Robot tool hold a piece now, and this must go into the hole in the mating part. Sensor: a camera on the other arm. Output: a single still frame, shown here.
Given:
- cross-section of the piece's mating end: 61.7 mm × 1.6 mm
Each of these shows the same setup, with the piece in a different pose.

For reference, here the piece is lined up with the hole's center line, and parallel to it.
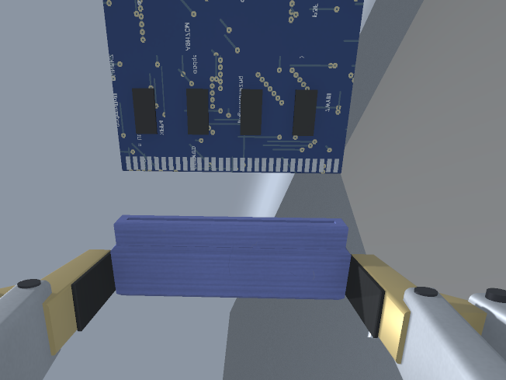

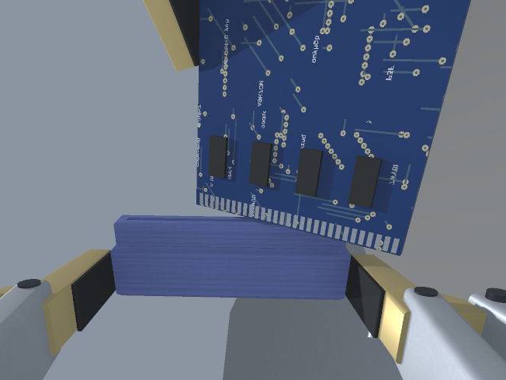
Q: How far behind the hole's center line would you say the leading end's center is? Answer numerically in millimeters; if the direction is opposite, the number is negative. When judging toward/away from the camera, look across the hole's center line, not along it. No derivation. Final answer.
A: -8

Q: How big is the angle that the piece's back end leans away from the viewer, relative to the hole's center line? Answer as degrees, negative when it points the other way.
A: 0
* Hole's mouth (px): (230,220)
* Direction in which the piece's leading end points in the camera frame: [-0.06, 0.90, 0.44]

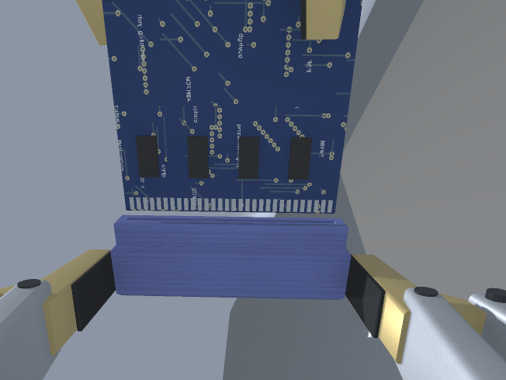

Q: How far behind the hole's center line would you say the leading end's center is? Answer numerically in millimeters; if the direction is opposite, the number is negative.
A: 0

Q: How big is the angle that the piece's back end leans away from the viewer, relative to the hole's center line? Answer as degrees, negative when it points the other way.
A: 0
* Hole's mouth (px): (230,220)
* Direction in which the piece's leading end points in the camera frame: [-0.01, 0.90, 0.44]

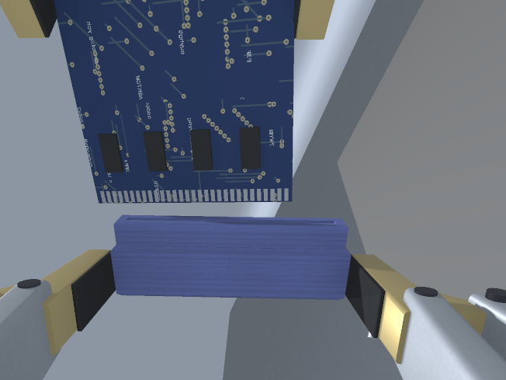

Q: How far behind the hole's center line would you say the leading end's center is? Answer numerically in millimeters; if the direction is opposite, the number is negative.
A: +7

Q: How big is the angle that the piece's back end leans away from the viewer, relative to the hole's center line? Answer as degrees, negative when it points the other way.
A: -1
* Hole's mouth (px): (230,220)
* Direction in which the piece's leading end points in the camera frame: [0.06, 0.88, 0.47]

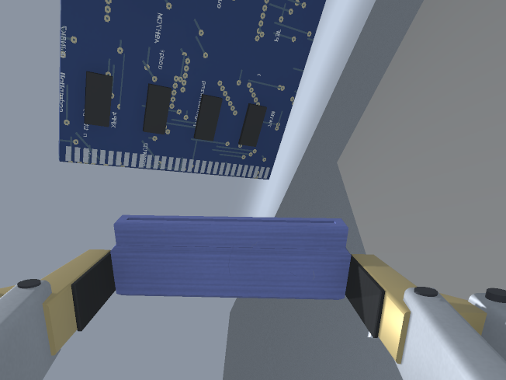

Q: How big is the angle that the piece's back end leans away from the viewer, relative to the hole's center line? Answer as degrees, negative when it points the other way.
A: -8
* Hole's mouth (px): (230,220)
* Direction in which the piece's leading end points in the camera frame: [-0.25, 0.81, 0.53]

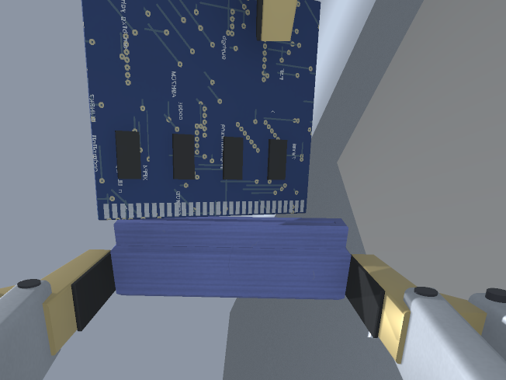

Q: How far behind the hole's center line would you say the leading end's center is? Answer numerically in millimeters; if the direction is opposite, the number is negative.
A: -6

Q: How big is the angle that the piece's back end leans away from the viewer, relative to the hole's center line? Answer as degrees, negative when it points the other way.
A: +10
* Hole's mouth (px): (230,220)
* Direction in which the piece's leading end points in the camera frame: [-0.02, 0.96, 0.27]

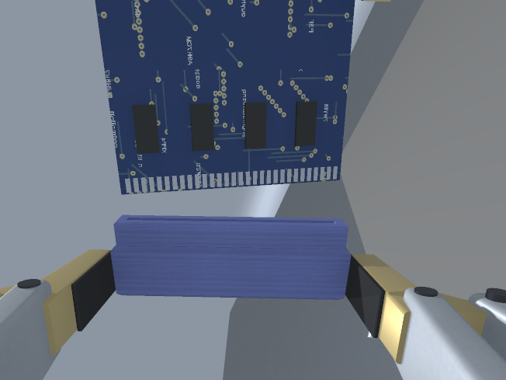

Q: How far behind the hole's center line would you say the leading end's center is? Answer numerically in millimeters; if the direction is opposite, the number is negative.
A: -4

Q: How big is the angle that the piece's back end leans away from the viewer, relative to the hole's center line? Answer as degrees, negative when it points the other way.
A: +3
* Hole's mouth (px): (230,220)
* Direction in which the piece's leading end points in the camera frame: [0.03, 0.92, 0.39]

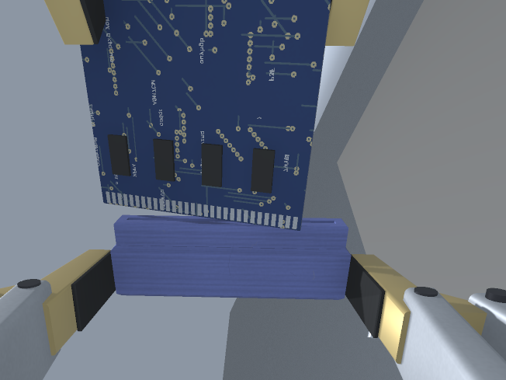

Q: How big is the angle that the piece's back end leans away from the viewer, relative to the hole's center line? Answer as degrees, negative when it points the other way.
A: -5
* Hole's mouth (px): (230,220)
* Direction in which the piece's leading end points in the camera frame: [-0.03, 0.85, 0.52]
